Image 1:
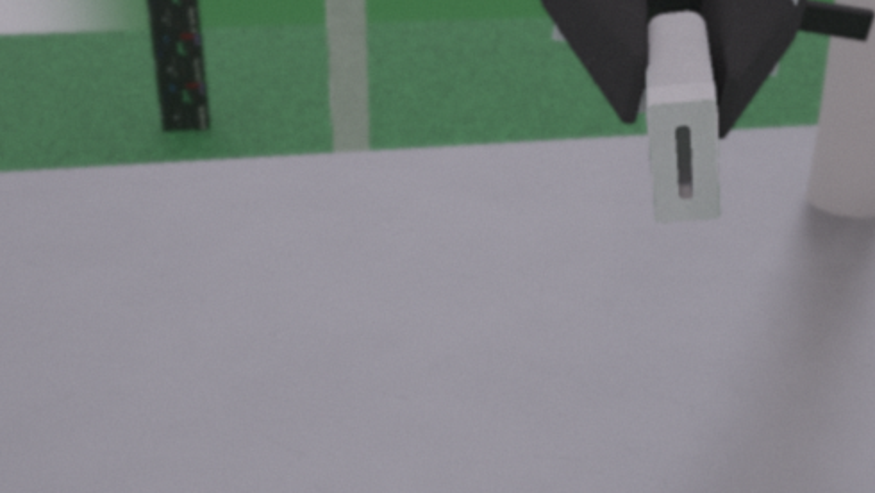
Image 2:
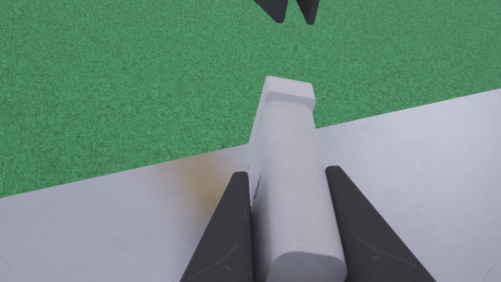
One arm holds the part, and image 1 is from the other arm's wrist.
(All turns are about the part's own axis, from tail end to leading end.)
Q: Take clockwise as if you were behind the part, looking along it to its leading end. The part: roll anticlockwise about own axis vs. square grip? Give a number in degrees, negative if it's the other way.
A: -16
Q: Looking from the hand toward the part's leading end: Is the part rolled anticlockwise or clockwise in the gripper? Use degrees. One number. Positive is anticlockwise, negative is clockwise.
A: -16
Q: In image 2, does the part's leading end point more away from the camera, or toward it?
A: Away
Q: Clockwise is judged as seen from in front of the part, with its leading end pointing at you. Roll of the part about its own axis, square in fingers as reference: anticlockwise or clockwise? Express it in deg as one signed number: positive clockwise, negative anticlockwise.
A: -16
